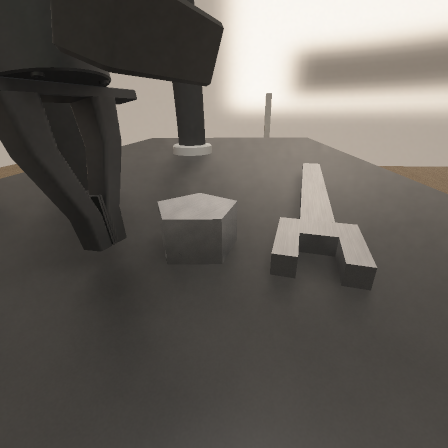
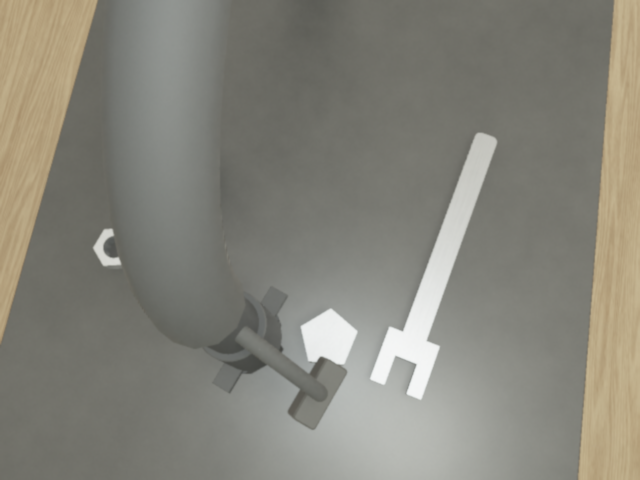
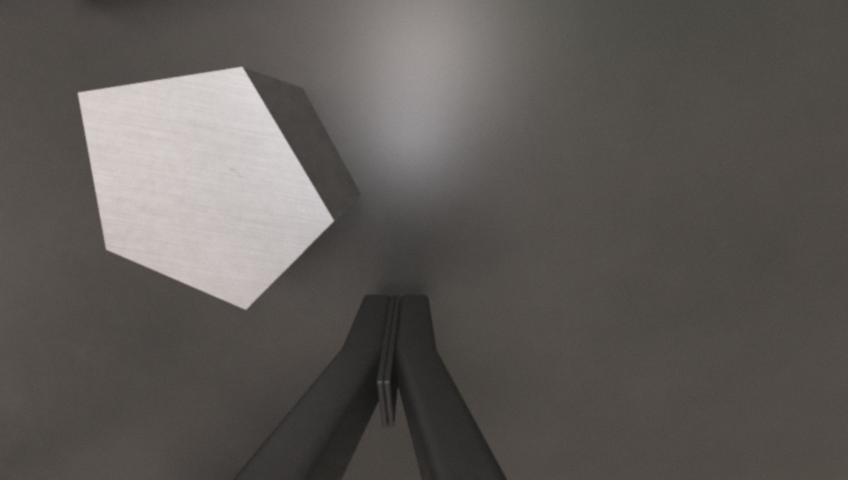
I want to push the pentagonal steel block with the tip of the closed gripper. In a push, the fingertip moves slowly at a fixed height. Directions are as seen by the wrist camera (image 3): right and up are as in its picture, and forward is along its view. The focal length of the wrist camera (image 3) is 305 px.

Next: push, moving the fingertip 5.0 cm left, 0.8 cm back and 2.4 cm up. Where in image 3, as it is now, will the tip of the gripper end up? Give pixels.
[226, 240]

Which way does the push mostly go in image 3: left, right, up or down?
left

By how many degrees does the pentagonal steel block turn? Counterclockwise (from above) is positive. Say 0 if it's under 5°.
-45
